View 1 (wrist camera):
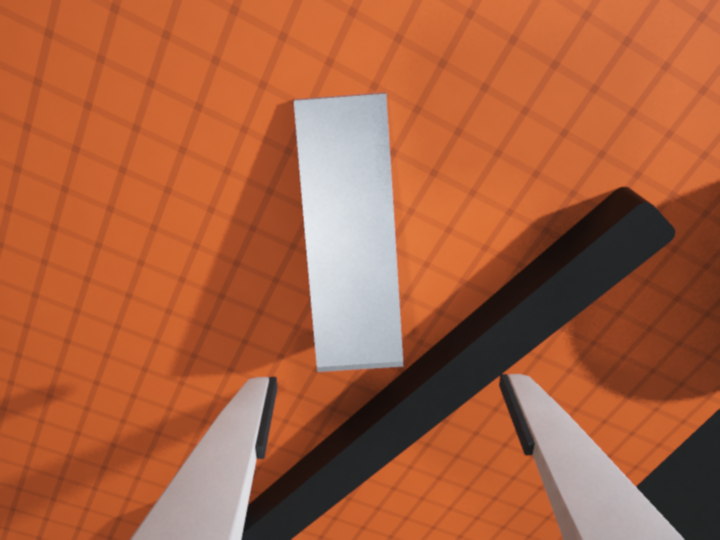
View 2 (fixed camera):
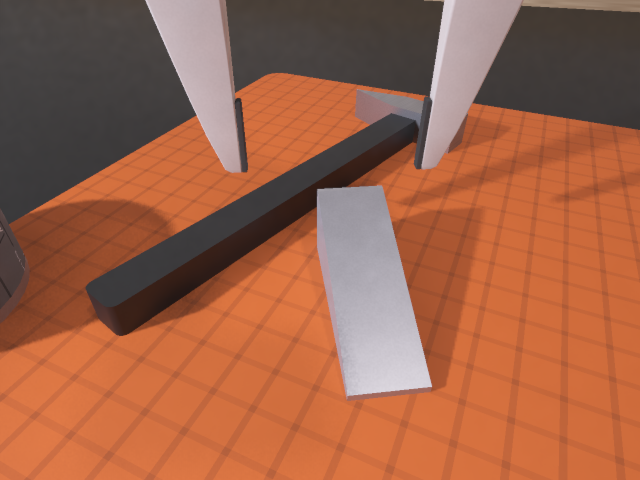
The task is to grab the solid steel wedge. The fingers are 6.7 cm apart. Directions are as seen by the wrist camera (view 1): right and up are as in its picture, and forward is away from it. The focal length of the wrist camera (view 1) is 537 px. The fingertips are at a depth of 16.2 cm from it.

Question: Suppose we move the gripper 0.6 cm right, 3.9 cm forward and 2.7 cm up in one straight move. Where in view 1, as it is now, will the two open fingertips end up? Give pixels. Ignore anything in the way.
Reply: [308, 287] and [486, 285]

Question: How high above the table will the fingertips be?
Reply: -0.5 cm

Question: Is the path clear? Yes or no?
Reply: No

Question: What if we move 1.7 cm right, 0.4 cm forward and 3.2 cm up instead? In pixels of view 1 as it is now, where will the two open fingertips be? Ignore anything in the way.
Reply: [336, 274] and [551, 272]

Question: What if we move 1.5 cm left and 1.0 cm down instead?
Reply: [227, 415] and [449, 412]

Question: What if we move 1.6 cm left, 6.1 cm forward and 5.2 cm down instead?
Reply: [260, 477] and [422, 475]

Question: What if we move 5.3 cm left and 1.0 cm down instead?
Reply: [101, 413] and [324, 411]

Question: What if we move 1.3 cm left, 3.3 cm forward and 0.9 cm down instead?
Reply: [254, 388] and [439, 386]

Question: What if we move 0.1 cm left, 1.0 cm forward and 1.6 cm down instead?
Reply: [278, 424] and [487, 422]
